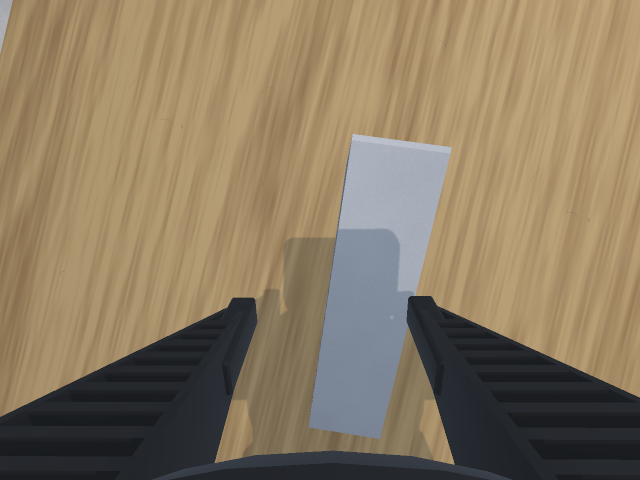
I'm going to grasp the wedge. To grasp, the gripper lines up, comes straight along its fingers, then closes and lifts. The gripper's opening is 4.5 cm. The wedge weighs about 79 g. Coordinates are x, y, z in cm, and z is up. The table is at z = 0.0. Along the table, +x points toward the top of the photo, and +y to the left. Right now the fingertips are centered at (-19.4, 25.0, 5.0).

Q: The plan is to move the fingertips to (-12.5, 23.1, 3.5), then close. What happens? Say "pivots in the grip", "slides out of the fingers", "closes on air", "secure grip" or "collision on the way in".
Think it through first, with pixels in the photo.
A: Open fingertips: (321, 102) and (452, 98)
Their height above the table: 3.5 cm
Way in: clear.
Between the pads: nothing. They close 0.7 cm to the side of it.
Answer: closes on air

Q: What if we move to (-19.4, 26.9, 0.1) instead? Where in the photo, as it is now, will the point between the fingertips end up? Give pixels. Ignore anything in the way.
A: (290, 287)

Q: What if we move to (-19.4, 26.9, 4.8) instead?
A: (271, 308)

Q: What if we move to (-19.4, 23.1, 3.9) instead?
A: (389, 303)

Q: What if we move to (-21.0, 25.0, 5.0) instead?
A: (331, 361)

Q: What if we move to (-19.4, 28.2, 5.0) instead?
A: (225, 309)

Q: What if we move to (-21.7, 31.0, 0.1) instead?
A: (199, 337)

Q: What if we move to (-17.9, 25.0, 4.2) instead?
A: (331, 258)
